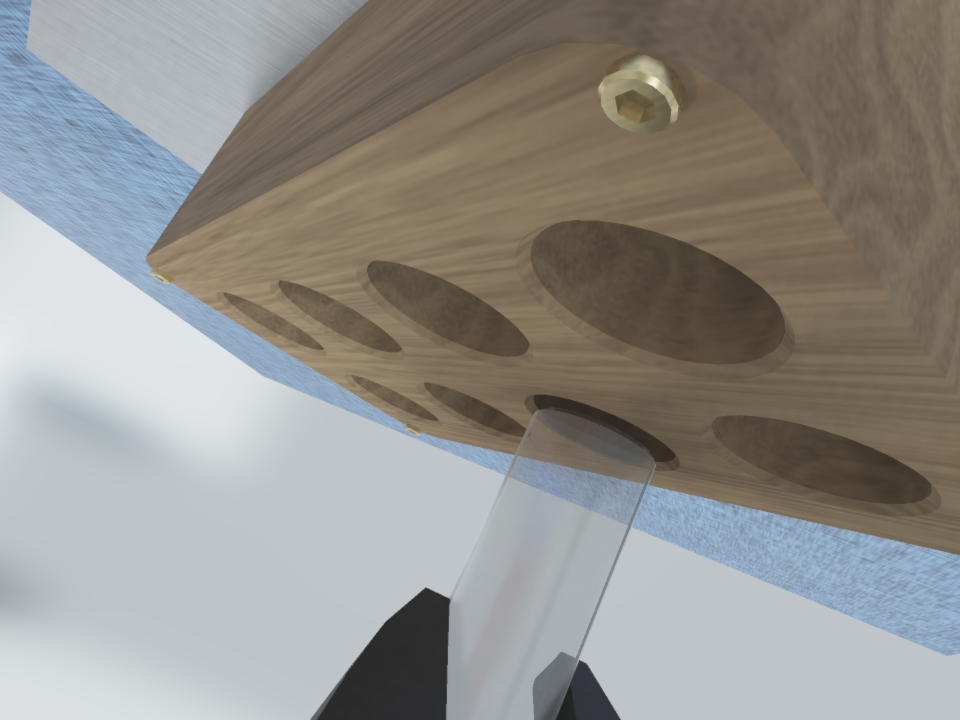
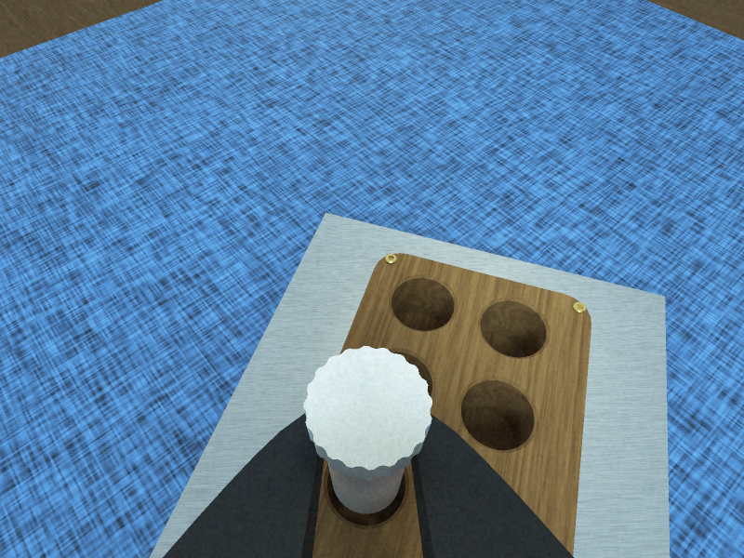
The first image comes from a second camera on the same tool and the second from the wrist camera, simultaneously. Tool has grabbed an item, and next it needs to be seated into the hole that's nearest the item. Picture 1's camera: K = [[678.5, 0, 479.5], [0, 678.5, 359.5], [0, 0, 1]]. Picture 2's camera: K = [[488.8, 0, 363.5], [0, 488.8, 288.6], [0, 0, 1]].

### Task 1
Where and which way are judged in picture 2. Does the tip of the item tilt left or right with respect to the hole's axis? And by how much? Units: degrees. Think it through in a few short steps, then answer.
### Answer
Tip at (366, 477)
50 mm back along its center line: (367, 427)
If it were straight, that would be at (366, 427)
The difference has a component of 1.2 px right
At about 4.08 px/mm, that's 1.2 / 4.08 = 0.3 mm
Its tail end leans asin(0.3 / 50) = 0° that way
Answer: 0 degrees

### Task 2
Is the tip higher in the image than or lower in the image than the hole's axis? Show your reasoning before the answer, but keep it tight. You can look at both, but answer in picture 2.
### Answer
Tip at (366, 477), hole at (366, 481)
Gap along the axis ≈ 0.2 mm
Pushed straight in, it lands at (366, 477)
Its miss has a component of 4.3 px up in the image
Scale that way ≈ 3.18 px/mm
Offset = 4.3 / 3.18 = 1.4 mm
Answer: Higher

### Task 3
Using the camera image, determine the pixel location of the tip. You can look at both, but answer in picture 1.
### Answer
(595, 435)

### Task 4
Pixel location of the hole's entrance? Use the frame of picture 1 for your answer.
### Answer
(599, 434)

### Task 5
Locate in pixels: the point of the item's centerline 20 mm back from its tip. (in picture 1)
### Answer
(549, 543)

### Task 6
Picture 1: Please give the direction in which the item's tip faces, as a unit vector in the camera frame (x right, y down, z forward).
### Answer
[0.43, -0.86, 0.28]

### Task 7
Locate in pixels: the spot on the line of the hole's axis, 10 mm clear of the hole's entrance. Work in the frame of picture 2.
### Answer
(366, 474)

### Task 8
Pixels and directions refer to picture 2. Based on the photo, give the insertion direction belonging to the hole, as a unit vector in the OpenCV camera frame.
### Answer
[0.00, 0.57, 0.82]

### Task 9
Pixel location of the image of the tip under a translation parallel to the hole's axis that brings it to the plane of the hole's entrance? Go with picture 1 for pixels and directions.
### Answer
(595, 434)
